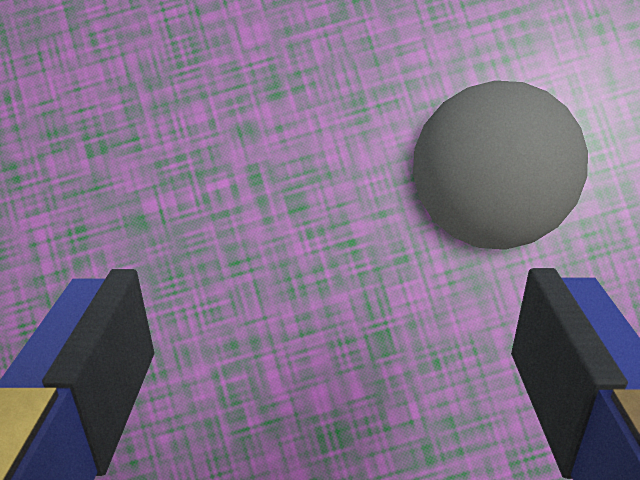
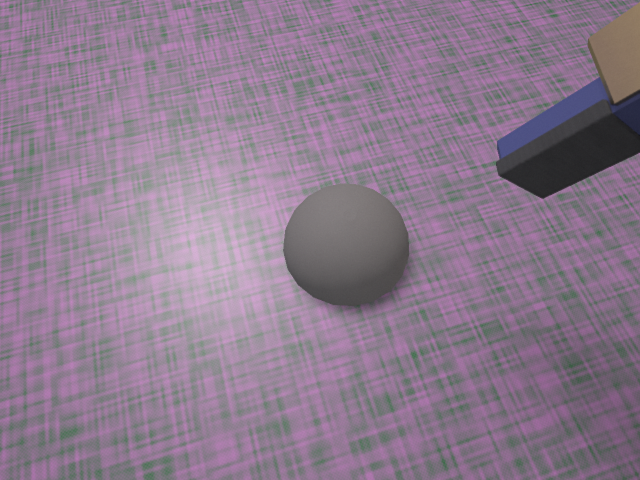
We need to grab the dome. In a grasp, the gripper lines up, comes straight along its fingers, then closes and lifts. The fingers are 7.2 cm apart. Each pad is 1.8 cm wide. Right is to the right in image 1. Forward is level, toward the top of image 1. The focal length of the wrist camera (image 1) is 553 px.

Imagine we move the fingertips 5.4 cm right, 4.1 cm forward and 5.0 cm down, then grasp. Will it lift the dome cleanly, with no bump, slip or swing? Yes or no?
No

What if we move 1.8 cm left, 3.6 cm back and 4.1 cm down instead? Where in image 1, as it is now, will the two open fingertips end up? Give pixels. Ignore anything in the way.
(127, 444) and (399, 445)

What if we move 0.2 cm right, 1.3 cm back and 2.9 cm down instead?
(191, 361) and (487, 361)

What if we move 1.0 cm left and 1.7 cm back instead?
(93, 400) and (468, 401)
